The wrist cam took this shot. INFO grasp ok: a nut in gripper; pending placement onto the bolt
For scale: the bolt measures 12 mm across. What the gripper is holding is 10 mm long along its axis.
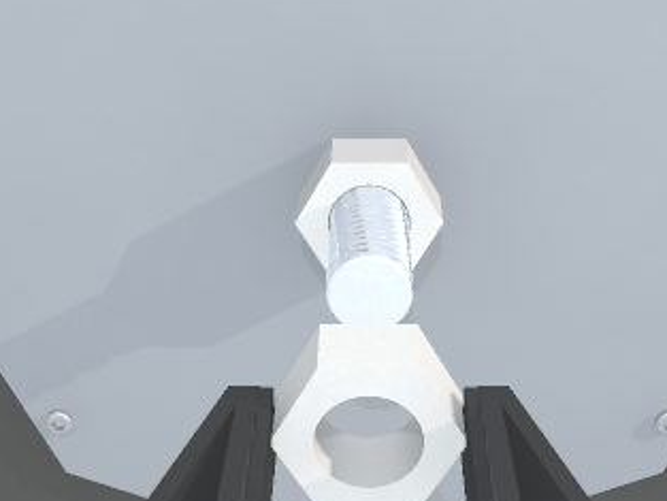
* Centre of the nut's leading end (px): [368, 394]
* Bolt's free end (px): [369, 296]
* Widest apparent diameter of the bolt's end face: 86 px
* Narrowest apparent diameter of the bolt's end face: 76 px
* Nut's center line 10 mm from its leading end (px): [368, 442]
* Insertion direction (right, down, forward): [0.00, -0.53, 0.85]
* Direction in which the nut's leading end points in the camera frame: [0.00, -0.53, 0.85]
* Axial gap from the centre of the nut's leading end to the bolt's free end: 23.6 mm
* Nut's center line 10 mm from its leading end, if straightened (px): [368, 442]
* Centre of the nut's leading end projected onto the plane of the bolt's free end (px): [368, 300]

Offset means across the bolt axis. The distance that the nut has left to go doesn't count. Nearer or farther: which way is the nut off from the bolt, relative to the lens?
Farther

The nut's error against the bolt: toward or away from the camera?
Away

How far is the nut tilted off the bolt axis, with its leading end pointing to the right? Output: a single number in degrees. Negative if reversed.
0.0

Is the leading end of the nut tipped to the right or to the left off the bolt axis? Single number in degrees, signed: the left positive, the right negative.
0.0
